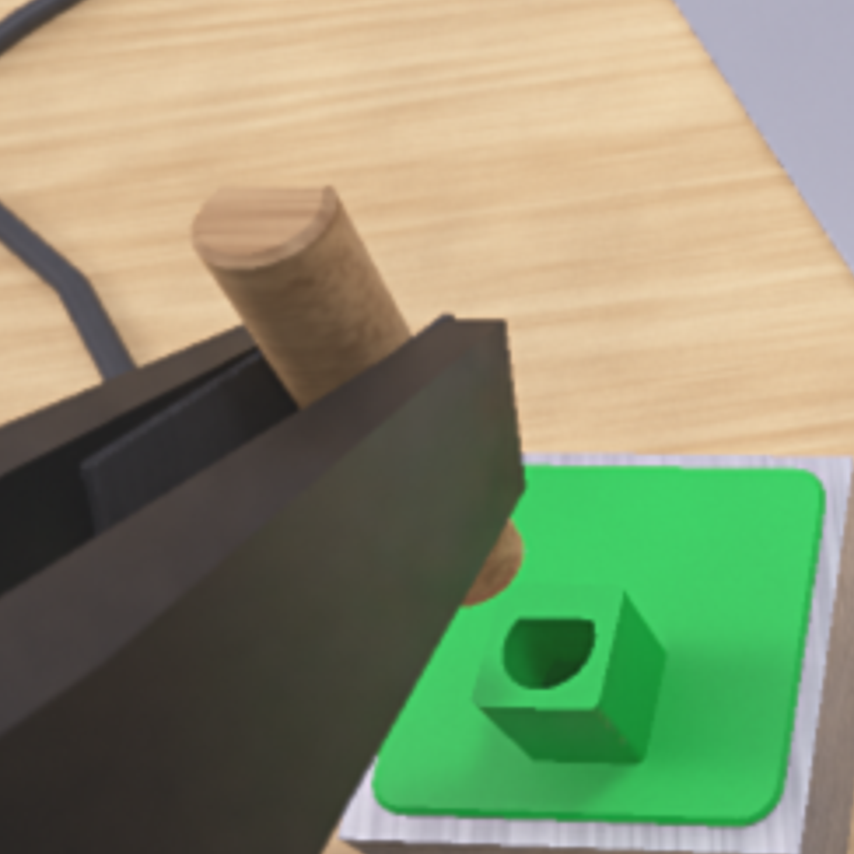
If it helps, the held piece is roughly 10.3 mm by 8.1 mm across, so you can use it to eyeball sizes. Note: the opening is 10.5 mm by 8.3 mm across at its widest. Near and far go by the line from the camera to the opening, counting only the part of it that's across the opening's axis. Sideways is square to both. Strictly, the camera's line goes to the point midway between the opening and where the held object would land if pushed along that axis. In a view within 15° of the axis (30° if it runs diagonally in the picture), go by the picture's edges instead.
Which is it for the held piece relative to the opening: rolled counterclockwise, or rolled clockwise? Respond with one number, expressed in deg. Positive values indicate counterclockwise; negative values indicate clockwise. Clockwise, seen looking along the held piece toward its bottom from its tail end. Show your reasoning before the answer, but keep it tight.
Across its bottom, its midline runs from (430, 565) to (517, 564)
Matched to the opening, that would run from (431, 563) to (516, 566)
So it's rolled about 3° counterclockwise
Answer: 3
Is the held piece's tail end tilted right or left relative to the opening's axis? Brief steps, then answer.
Bottom at (474, 564)
50 mm back along its center line: (276, 235)
If it were straight, that would be at (224, 273)
The difference has a component of 65.0 px right
At about 14.67 px/mm, that's 65.0 / 14.67 = 4.4 mm
Its tail end leans asin(4.4 / 50) = 5° that way, so its bottom points left
Answer: right
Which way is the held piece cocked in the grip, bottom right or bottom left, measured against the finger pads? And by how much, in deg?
left, 1°
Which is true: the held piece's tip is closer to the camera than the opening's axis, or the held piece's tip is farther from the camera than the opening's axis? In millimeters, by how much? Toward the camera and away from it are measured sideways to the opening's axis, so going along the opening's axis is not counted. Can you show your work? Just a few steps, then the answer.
Bottom at (474, 564), opening at (549, 644)
Gap along the axis ≈ 20.1 mm
Pushed straight in, it lands at (540, 641)
Its miss has a component of 7.7 px farther from the camera
Scale that way ≈ 7.69 px/mm
Offset = 7.7 / 7.69 = 1.0 mm
Answer: farther, 1.0 mm
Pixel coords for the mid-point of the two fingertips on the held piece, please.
(396, 398)
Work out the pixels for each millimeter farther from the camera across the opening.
7.7
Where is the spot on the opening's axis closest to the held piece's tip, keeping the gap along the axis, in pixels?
(483, 567)
